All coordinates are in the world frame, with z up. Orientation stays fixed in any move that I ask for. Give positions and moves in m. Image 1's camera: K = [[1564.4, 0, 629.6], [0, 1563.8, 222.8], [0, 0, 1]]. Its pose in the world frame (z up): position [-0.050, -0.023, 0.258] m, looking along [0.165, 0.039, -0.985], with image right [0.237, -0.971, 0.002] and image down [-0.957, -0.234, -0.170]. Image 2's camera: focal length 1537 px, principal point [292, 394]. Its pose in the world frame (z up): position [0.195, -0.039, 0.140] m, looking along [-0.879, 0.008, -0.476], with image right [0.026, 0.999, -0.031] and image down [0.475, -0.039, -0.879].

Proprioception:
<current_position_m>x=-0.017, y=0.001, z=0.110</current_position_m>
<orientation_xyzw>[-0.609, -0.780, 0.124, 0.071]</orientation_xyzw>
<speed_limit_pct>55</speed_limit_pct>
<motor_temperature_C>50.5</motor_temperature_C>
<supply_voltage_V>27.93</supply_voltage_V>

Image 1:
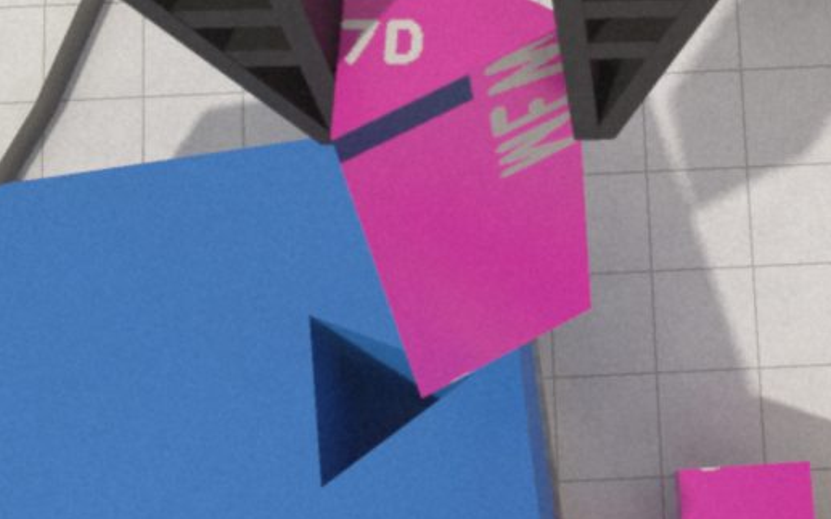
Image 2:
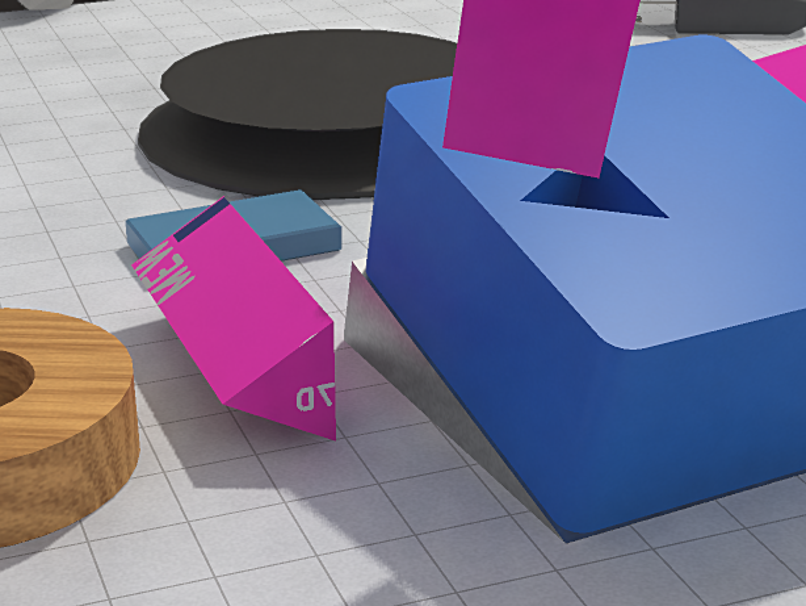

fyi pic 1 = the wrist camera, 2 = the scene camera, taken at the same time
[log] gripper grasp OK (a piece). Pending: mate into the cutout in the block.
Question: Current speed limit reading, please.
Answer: 55%

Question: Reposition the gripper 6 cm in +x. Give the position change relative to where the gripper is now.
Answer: x=0.060, y=0.000, z=0.000

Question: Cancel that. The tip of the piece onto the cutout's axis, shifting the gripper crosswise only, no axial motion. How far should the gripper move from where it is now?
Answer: x=-0.010, y=0.015, z=0.001
